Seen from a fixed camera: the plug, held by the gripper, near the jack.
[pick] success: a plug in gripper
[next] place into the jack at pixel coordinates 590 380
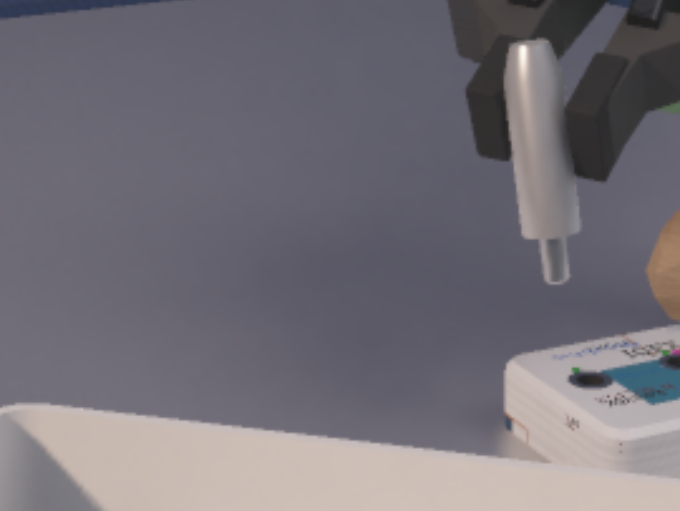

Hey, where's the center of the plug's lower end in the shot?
[557, 281]
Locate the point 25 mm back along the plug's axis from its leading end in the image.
[543, 166]
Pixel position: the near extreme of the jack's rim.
[590, 385]
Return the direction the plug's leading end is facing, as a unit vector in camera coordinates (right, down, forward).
[0.12, 0.97, 0.20]
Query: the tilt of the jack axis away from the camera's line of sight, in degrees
68°
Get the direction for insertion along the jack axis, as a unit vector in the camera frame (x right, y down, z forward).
[-0.01, 0.96, 0.27]
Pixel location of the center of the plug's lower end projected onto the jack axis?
[593, 288]
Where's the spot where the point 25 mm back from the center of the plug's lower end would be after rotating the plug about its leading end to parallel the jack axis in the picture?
[560, 167]
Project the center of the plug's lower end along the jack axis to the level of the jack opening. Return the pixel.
[554, 372]
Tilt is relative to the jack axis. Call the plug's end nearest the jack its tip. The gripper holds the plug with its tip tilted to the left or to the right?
The tip is tilted to the right.
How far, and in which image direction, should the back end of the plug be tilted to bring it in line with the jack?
8° to the right
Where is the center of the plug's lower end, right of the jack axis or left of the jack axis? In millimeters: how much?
Left, 8 mm
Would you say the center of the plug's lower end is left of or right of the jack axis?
Left
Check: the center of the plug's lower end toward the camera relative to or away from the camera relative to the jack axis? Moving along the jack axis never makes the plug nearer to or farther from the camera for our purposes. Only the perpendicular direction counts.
Away
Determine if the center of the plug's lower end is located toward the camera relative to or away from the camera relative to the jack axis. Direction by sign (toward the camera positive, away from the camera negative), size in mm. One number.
-3
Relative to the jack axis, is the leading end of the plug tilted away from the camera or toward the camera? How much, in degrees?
Toward, 3°
